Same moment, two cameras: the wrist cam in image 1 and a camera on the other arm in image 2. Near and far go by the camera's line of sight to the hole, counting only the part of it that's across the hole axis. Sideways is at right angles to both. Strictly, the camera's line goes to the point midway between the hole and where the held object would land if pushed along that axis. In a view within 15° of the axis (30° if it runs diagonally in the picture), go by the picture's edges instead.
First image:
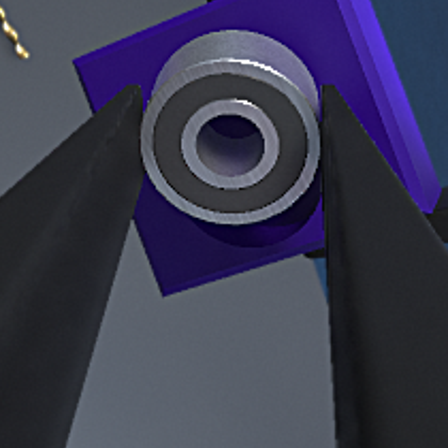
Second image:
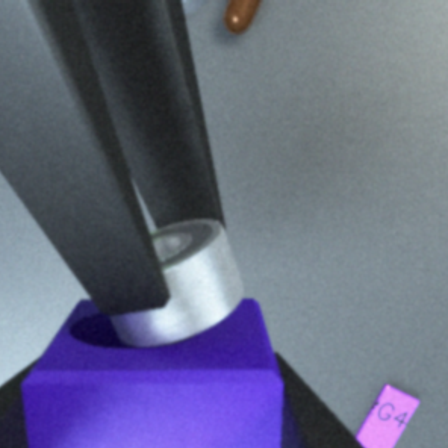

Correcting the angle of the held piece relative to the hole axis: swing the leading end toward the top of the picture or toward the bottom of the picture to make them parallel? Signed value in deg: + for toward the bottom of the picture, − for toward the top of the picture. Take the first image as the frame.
20.3
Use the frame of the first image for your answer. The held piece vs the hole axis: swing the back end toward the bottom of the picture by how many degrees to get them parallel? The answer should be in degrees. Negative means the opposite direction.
-20.3
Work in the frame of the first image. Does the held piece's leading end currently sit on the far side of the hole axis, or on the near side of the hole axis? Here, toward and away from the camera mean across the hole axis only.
Near side
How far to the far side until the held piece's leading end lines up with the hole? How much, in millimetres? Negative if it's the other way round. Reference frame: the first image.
7
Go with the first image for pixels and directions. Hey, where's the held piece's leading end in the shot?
(235, 109)
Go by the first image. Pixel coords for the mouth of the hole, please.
(244, 167)
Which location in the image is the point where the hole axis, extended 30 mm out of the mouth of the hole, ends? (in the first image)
(190, 202)
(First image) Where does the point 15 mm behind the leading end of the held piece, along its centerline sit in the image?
(230, 142)
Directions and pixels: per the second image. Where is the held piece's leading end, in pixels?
(180, 309)
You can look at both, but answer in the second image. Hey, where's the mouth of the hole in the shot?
(135, 326)
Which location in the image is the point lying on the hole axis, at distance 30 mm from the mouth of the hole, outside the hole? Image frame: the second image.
(130, 207)
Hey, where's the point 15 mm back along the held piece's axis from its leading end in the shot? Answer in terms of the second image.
(158, 254)
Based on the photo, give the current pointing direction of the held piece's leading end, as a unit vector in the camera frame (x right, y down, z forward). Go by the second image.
[0.34, 0.82, 0.46]
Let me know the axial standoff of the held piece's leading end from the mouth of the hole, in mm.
6 mm
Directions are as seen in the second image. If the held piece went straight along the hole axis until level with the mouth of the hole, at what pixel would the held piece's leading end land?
(180, 332)
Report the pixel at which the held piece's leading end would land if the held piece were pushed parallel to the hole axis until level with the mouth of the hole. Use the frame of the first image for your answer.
(245, 105)
